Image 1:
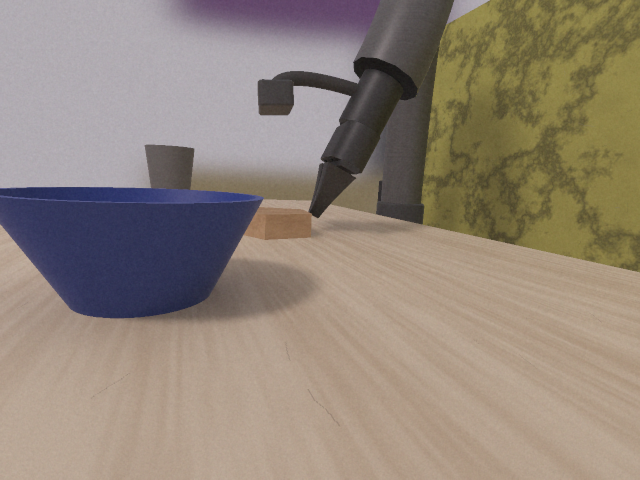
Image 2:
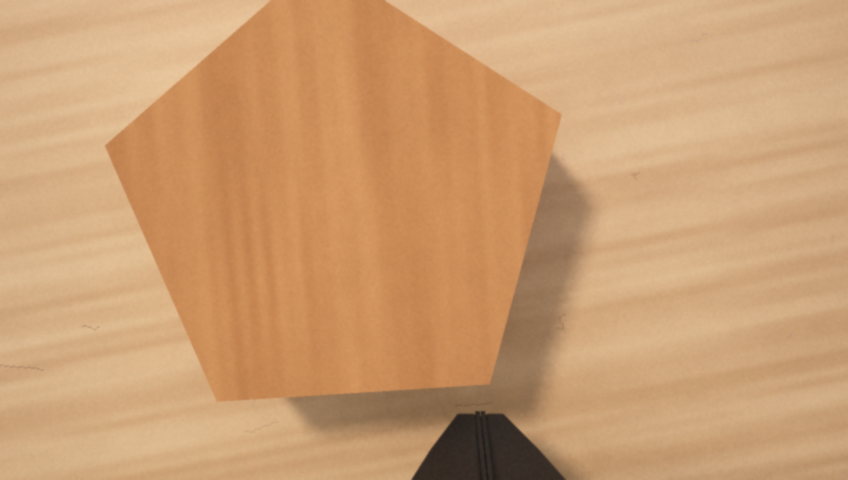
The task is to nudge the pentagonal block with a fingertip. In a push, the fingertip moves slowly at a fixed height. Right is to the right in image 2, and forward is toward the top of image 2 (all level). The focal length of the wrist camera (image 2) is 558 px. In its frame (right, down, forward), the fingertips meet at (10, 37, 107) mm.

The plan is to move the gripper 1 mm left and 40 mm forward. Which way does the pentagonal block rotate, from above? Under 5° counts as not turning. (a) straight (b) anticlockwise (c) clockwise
b
